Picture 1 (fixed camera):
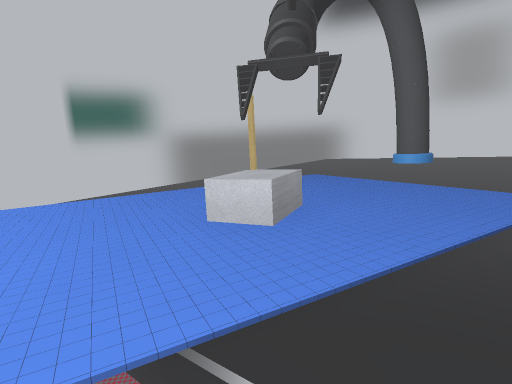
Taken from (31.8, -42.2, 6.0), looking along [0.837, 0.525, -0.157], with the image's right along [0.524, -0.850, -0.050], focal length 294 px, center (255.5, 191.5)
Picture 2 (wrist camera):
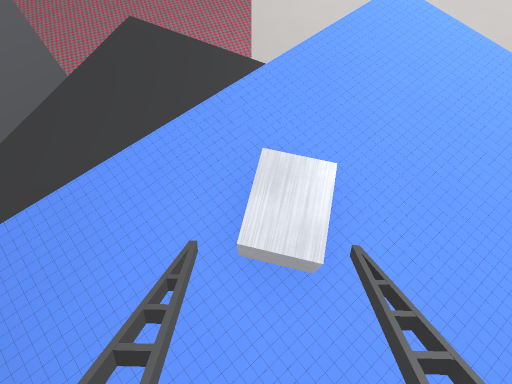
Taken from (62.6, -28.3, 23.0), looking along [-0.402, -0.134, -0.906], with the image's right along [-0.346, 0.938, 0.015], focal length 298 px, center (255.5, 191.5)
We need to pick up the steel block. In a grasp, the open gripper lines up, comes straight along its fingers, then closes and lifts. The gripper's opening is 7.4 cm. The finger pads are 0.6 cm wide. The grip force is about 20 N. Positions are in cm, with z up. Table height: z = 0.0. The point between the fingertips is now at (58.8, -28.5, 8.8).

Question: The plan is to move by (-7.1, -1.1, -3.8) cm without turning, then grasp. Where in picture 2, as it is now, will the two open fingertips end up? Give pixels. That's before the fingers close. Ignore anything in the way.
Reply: (236, 160) and (342, 163)

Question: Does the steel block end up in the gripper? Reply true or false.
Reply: false

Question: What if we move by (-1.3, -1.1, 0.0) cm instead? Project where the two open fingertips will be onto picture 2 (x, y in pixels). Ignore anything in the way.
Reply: (188, 214) and (335, 218)

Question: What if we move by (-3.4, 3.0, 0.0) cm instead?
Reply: (279, 206) and (422, 210)

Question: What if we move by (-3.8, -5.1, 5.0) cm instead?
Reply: (101, 84) and (283, 90)

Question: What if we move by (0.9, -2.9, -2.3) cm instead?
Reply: (149, 253) and (283, 257)
